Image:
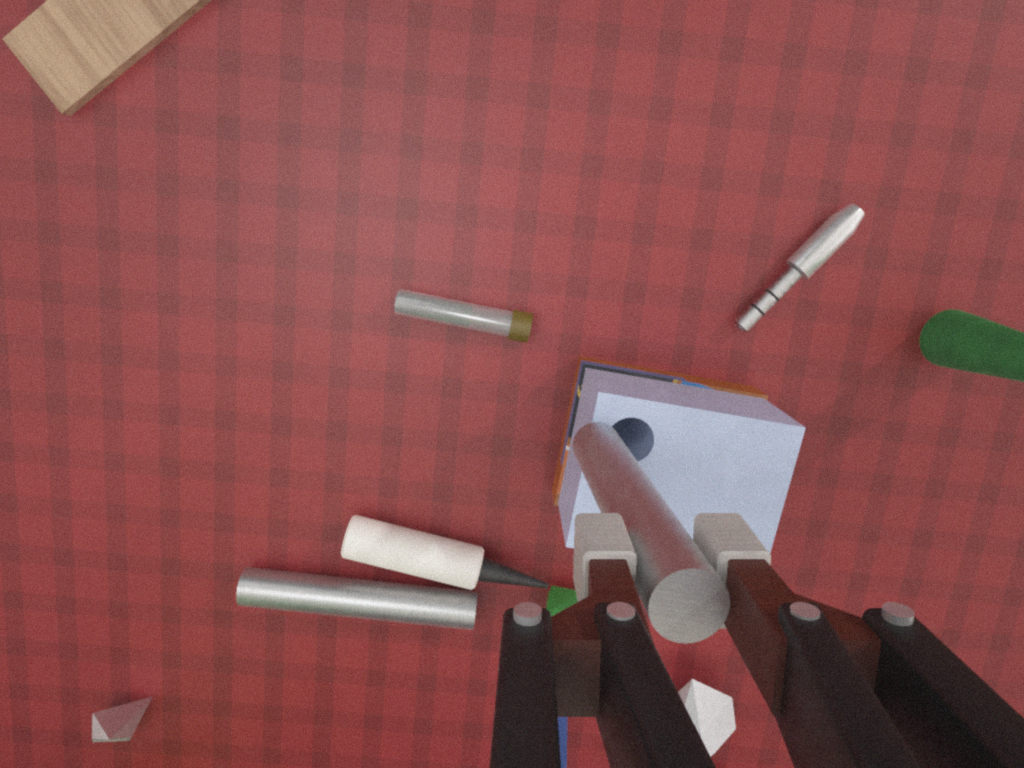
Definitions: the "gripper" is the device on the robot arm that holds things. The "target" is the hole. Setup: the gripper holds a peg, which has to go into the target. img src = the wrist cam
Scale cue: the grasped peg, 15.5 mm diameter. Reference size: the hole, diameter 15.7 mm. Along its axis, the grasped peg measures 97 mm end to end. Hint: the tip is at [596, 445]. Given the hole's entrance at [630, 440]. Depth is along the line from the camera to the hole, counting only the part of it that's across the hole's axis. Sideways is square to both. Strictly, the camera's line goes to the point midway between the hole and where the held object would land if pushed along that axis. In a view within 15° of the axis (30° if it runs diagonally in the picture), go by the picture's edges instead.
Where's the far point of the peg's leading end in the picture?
[605, 465]

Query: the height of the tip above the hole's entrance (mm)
3 mm

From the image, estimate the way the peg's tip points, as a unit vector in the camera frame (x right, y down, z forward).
[-0.06, -0.22, 0.97]

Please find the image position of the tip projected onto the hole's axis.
[632, 443]

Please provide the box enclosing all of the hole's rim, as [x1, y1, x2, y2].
[606, 417, 654, 463]

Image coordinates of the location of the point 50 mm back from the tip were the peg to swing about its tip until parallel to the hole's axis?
[620, 506]

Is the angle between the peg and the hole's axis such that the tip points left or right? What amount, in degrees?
left, 3 degrees

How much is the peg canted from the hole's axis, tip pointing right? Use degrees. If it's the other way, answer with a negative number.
-3

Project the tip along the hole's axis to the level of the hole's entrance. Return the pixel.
[594, 441]
